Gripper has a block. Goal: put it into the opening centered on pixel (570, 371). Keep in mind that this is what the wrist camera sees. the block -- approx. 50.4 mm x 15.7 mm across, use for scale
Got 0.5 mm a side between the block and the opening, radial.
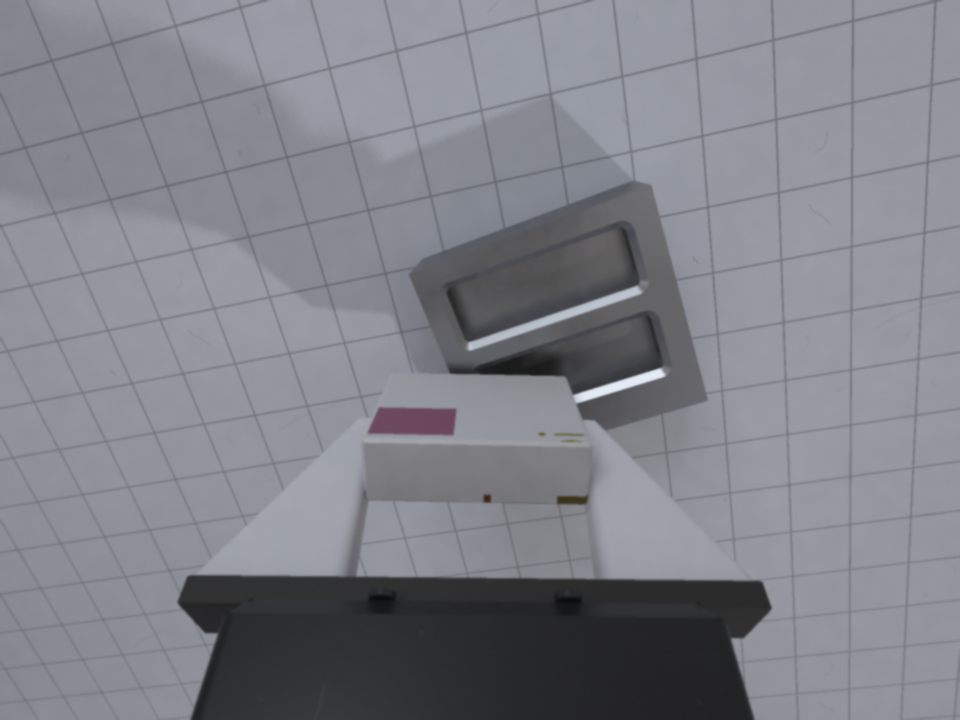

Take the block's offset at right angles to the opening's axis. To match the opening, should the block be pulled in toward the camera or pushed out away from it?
Pulled in
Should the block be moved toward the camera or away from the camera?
toward the camera
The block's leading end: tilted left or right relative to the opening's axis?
left
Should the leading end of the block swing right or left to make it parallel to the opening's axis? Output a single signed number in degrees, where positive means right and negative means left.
+3
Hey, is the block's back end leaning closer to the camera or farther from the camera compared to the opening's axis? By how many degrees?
1° closer
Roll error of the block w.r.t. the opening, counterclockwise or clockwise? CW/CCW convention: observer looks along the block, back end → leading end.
clockwise
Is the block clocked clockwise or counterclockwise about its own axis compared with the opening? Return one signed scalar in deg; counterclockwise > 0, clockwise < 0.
-22
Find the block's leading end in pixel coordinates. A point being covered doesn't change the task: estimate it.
(478, 399)
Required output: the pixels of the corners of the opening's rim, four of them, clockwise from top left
(476, 372), (651, 315), (666, 369), (496, 421)
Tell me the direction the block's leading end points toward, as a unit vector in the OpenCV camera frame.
[0.01, -0.33, 0.95]
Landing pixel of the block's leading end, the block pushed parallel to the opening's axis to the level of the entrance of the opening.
(478, 395)
